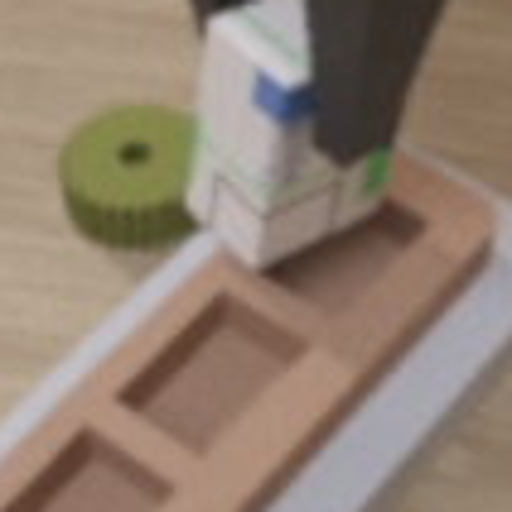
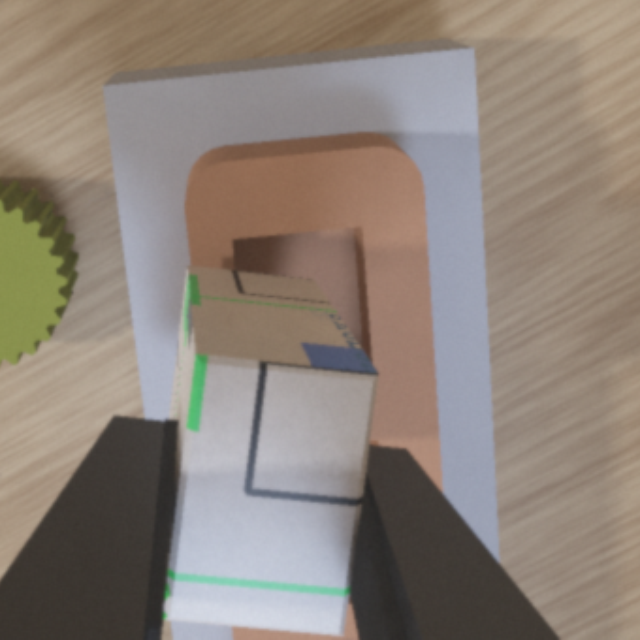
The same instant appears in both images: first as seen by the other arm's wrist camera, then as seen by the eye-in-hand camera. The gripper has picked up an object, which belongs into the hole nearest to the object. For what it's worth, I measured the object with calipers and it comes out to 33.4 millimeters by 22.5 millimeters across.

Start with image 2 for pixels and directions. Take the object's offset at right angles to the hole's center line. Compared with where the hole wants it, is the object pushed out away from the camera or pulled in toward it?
Pushed out
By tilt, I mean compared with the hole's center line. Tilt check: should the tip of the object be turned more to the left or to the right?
right
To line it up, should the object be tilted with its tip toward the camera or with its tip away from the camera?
Tilt it 6° with its tip toward the camera.
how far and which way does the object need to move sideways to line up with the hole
13 mm right
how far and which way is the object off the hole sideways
13 mm left
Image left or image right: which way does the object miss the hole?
Image left
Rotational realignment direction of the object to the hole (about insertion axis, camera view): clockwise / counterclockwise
counterclockwise
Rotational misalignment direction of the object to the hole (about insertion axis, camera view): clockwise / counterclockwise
clockwise
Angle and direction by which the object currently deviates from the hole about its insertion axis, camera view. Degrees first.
13° clockwise
